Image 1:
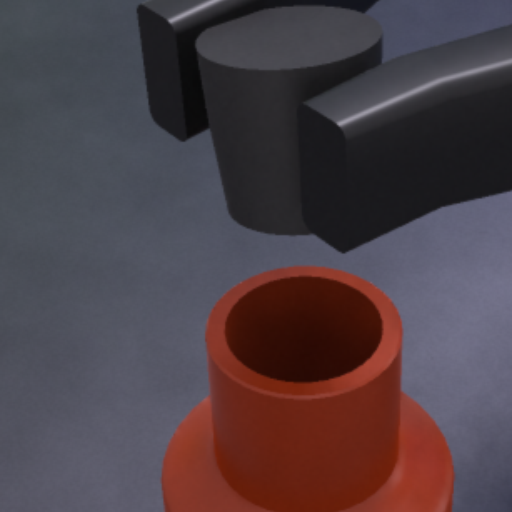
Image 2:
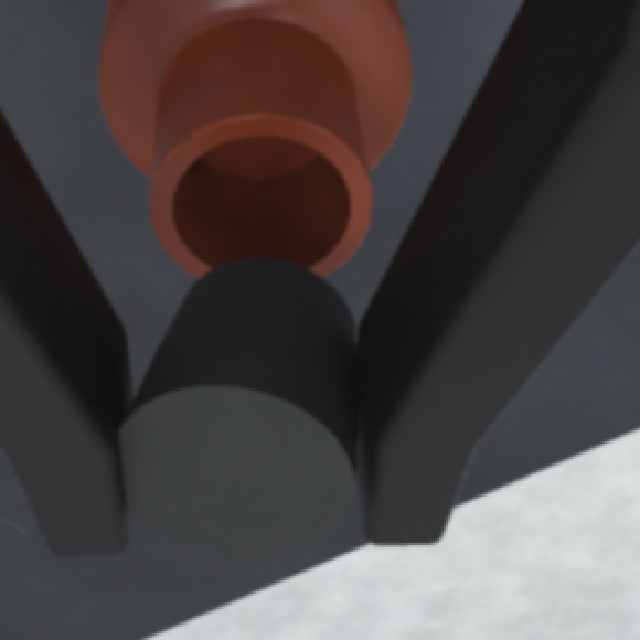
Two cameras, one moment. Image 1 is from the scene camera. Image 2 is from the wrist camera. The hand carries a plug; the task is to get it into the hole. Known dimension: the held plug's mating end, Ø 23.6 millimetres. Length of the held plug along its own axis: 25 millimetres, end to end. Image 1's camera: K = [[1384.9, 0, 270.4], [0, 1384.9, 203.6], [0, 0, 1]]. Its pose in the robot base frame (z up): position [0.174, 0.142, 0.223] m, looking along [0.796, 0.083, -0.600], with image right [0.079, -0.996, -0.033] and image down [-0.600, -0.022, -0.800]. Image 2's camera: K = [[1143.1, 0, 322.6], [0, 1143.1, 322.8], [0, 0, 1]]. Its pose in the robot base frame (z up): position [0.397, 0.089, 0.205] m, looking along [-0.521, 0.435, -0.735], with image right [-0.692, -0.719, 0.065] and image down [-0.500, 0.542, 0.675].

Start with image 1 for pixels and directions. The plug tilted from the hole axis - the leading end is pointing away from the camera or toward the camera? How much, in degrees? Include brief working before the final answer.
Leading end at [301, 200]
20 mm back along its center line: [291, 67]
If it were straight, that would be at [299, 79]
The difference has a component of 14.5 px away from the camera
At about 3.93 px/mm, that's 14.5 / 3.93 = 3.7 mm
Its rear end leans asin(3.7 / 20) = 11° that way, so its leading end points toward the camera
=> toward, 11°
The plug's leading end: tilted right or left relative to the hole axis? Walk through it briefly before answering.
Leading end at [301, 200]
20 mm back along its center line: [291, 67]
If it were straight, that would be at [299, 79]
The difference has a component of 7.5 px left
At about 7.49 px/mm, that's 7.5 / 7.49 = 1.0 mm
Its rear end leans asin(1.0 / 20) = 3° that way, so its leading end points right
=> right
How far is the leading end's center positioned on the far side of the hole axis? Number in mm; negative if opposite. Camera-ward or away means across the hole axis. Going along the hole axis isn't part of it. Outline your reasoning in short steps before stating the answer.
Image 1: leading end at [301, 200], hole at [303, 327]
Image 2: leading end at [267, 331], hole at [262, 211]
Let g be the gap along the axis, d the offset away from image 1's camera, and s the offset to the right in image 1
s ≈ 0.2 mm
In image 1 it looks 17.7 mm out along the axis: 0.74 g + 0.67 d = 17.7
In image 2 it looks 14.2 mm out along the axis: 0.6 g - 0.53 d - 0.6 s = 14.2
Solving: g = 23.9 mm, d = 0.0 mm
=> 0.0
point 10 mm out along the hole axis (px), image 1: [302, 276]
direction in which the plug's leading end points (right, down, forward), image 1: [0.08, 0.89, 0.44]
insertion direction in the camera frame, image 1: [0.03, 0.80, 0.60]
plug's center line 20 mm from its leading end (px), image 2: [240, 448]
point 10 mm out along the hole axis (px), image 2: [264, 258]
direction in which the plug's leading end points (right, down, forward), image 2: [0.11, -0.61, 0.79]
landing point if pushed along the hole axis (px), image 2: [262, 210]
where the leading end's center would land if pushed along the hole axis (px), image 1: [304, 326]
